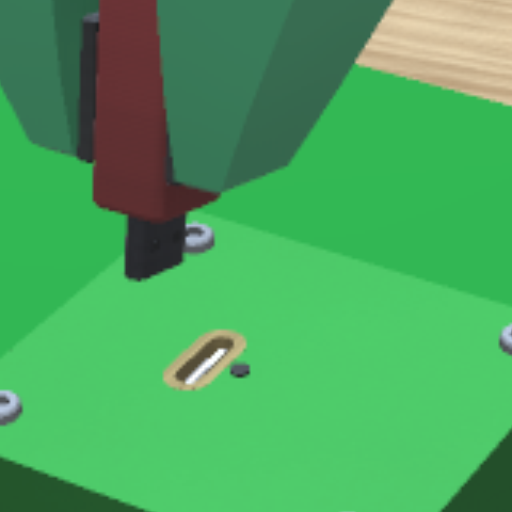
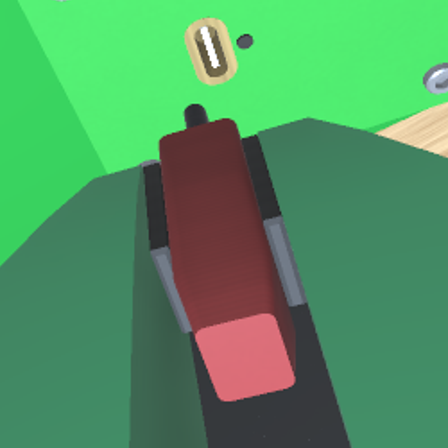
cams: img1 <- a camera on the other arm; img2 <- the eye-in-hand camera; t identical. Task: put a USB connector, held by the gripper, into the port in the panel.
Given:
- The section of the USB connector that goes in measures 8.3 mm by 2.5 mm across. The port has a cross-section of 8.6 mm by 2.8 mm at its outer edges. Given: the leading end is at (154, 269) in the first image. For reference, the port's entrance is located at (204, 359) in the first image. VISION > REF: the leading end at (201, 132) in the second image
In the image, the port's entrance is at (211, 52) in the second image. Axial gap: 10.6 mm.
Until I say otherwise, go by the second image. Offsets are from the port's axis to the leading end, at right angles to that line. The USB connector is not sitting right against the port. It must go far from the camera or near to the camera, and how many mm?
Near to the camera, by 2 mm.
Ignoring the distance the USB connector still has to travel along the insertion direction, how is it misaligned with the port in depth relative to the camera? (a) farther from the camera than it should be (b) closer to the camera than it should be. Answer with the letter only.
a
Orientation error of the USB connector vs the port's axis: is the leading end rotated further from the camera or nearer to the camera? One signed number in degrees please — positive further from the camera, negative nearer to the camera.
15.1
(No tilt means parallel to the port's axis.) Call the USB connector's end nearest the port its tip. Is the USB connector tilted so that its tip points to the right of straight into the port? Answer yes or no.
yes
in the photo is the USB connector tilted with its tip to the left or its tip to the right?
right
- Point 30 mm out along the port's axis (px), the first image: (184, 100)
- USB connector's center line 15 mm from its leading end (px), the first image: (161, 123)
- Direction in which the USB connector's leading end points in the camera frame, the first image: [-0.08, 0.93, 0.35]
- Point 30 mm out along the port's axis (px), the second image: (279, 247)
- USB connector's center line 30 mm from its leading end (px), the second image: (237, 315)
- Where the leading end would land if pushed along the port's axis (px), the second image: (183, 72)
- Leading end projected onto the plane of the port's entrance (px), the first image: (162, 357)
